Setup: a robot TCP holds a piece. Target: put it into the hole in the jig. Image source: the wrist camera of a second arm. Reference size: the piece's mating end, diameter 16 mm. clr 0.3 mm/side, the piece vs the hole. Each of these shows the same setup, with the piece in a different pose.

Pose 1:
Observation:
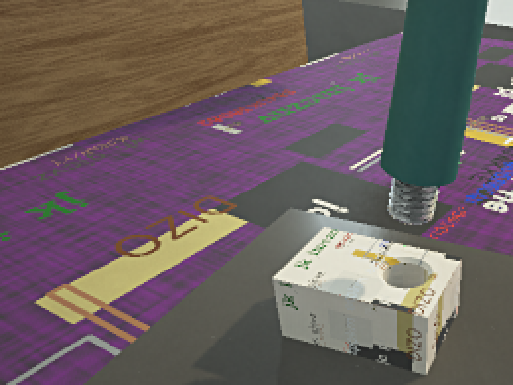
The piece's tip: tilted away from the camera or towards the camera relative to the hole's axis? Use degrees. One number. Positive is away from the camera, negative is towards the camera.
0

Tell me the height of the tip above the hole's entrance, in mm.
22

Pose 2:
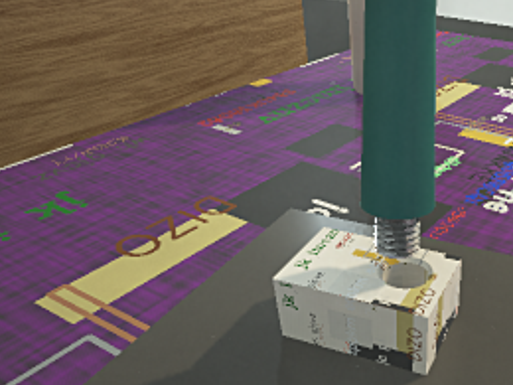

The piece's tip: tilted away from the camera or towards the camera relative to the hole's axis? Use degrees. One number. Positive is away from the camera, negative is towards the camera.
-7

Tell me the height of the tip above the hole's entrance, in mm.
8

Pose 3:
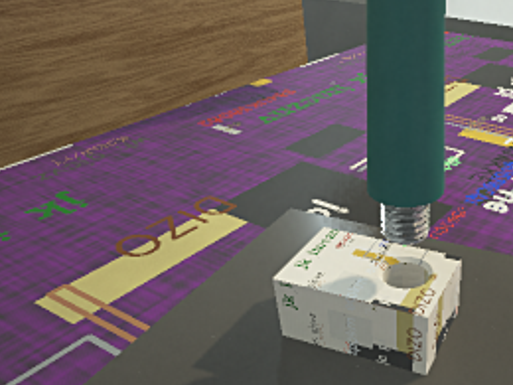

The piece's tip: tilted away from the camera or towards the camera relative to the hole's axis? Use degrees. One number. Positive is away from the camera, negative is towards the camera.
0

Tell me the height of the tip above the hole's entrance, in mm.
16

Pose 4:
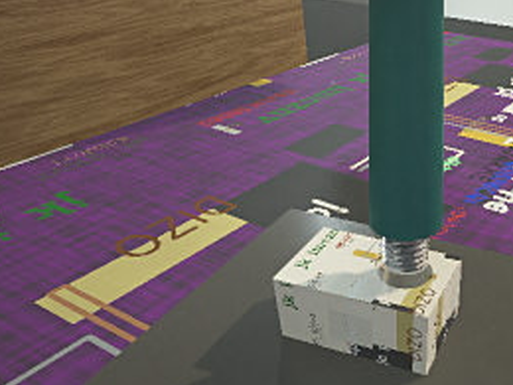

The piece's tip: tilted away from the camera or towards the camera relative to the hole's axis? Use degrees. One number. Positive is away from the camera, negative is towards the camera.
0

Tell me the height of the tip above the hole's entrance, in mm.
4

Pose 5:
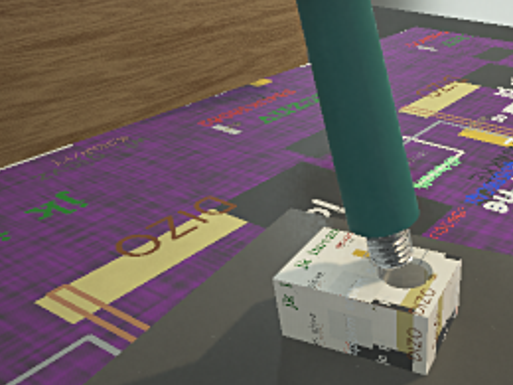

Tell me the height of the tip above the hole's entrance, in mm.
2
